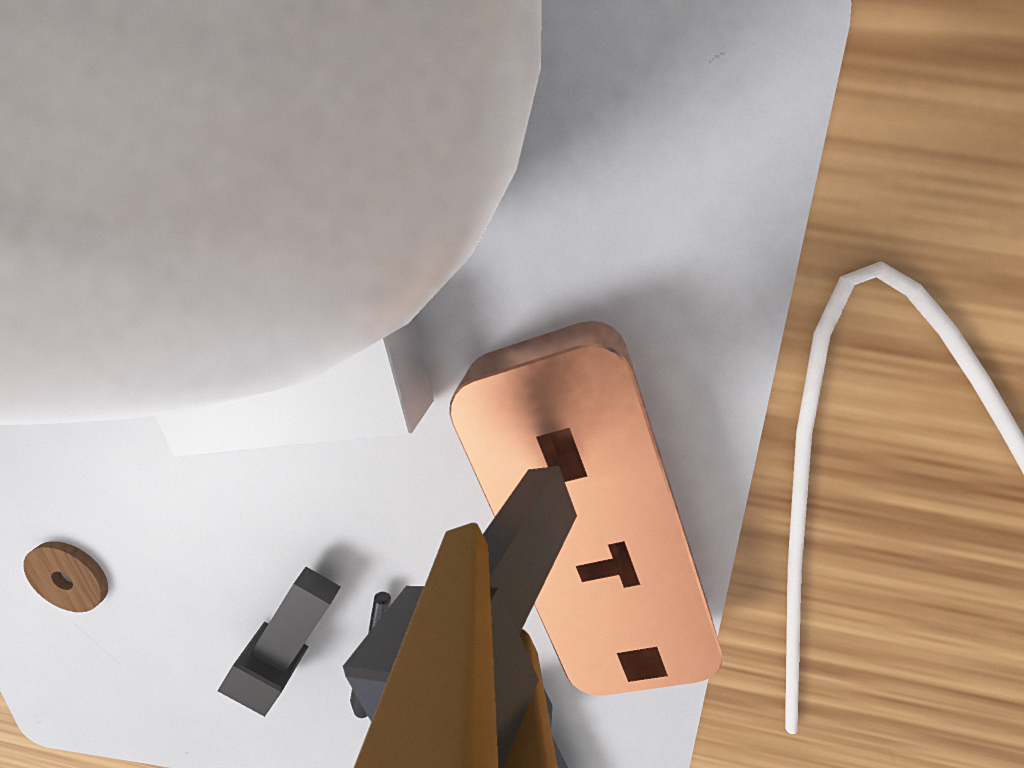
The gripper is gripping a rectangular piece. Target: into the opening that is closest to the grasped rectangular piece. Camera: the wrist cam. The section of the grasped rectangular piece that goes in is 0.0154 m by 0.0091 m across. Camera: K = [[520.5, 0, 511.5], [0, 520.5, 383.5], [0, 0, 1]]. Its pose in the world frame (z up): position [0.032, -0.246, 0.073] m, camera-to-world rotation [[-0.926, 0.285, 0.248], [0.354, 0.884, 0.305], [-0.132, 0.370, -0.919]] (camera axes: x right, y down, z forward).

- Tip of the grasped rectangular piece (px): (552,492)
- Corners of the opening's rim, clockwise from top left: (535,436), (569,427), (587,476), (554,484)
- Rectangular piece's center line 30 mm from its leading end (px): (506,570)
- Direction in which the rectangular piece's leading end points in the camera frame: [0.40, -0.39, 0.83]
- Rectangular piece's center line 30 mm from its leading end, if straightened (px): (544,572)
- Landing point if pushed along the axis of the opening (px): (554,471)

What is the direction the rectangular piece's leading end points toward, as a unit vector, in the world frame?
[-0.28, 0.05, -0.96]

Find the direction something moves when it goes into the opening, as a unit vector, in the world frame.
[0.00, 0.00, -1.00]

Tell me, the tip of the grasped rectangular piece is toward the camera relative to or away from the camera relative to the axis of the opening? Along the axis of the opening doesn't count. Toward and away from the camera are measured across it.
Away

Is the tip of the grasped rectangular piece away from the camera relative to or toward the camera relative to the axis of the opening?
Away

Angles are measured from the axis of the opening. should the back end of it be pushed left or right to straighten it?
right

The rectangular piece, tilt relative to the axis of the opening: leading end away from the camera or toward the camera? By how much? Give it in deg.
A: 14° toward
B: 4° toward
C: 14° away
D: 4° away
B

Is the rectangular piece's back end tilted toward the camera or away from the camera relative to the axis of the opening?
Away

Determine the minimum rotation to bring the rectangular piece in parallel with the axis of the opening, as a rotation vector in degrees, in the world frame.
[-3, -16, 0]

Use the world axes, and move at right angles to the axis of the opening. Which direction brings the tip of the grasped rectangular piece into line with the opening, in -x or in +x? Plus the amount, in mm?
-x, 3.5 mm

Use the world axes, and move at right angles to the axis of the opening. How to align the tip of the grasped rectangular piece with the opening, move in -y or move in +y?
-y
